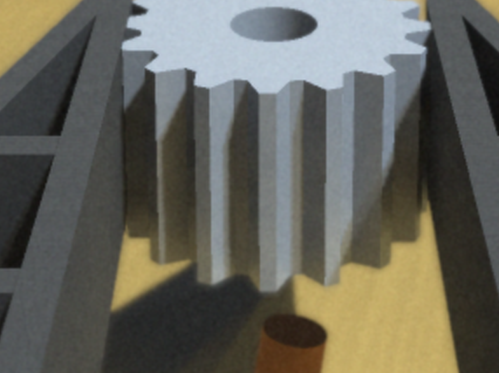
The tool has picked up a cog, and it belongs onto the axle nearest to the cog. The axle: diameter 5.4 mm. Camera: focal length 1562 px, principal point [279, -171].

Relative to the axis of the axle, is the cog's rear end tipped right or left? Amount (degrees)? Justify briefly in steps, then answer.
Lower end at [273, 206]
10 mm back along its center line: [273, 93]
If it were straight, that would be at [293, 90]
The difference has a component of 18.3 px left
At about 12.61 px/mm, that's 18.3 / 12.61 = 1.5 mm
Its rear end leans asin(1.5 / 10) = 9° that way, so its lower end points right
Answer: Left, 9°

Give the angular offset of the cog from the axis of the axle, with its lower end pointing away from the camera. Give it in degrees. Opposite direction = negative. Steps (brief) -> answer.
Lower end at [273, 206]
10 mm back along its center line: [273, 93]
If it were straight, that would be at [293, 90]
The difference has a component of 4.4 px toward the camera
At about 4.44 px/mm, that's 4.4 / 4.44 = 1.0 mm
Its rear end leans asin(1.0 / 10) = 6° that way, so its lower end points away from the camera
Answer: +6

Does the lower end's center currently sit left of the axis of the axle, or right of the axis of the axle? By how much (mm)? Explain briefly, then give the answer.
Lower end at [273, 206], axle at [295, 330]
Gap along the axis ≈ 9.4 mm
Pushed straight on, it lands at [256, 311]
Its miss has a component of 41.4 px left
Scale that way ≈ 12.32 px/mm
Offset = 41.4 / 12.32 = 3.4 mm
Answer: Left, 3.4 mm

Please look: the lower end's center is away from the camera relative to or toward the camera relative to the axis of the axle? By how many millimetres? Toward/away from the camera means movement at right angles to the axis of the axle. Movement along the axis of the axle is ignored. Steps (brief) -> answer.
Lower end at [273, 206], axle at [295, 330]
Gap along the axis ≈ 9.4 mm
Pushed straight on, it lands at [256, 311]
Its miss has a component of 11.6 px away from the camera
Scale that way ≈ 6.08 px/mm
Offset = 11.6 / 6.08 = 1.9 mm
Answer: Away, 1.9 mm
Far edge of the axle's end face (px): [297, 314]
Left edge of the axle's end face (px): [262, 324]
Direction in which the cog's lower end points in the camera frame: [0.00, 0.96, 0.28]
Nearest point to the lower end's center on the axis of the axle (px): [313, 223]
